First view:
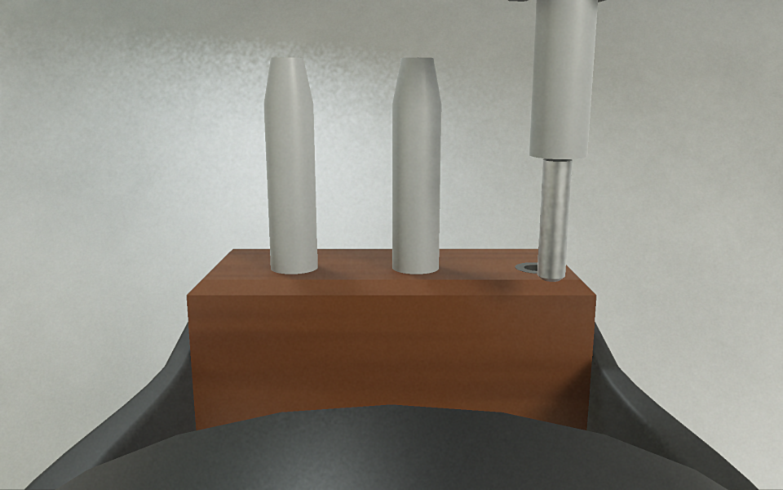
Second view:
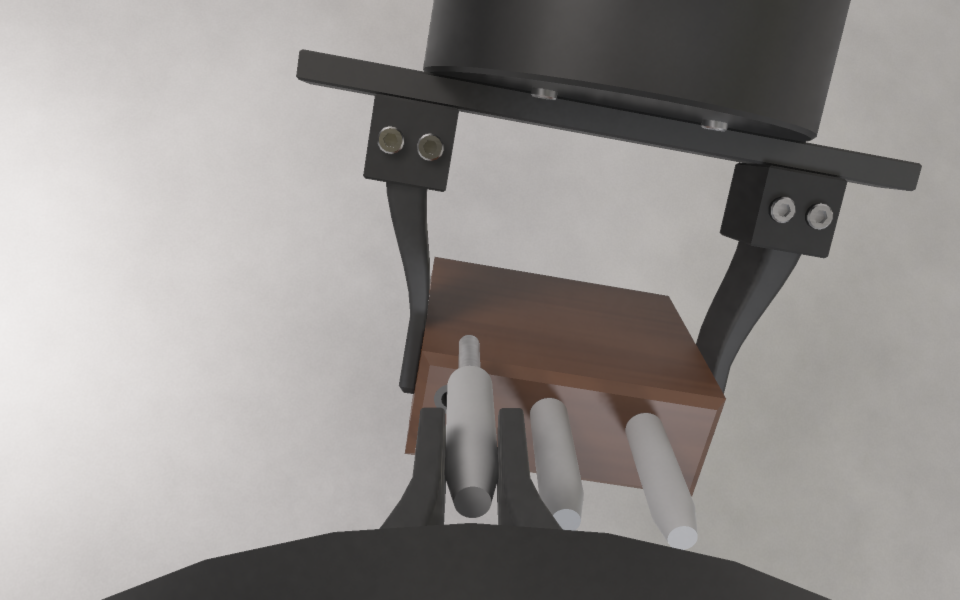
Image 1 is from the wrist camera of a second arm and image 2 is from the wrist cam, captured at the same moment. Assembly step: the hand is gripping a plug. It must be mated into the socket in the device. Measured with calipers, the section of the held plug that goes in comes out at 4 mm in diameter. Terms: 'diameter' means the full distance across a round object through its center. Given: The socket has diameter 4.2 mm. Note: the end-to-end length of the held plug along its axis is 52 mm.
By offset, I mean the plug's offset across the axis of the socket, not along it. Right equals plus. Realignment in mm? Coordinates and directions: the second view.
-3 mm

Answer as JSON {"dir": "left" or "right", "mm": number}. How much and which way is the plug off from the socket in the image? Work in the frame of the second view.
{"dir": "right", "mm": 3}

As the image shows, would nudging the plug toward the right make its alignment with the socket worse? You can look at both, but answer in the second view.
Yes

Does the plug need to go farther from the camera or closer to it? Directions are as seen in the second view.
Farther from the camera, by 14 mm.

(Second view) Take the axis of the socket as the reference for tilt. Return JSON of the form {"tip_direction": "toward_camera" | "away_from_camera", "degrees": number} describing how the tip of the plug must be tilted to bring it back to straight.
{"tip_direction": "toward_camera", "degrees": 2}

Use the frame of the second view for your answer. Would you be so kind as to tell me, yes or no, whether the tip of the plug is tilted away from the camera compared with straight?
Yes
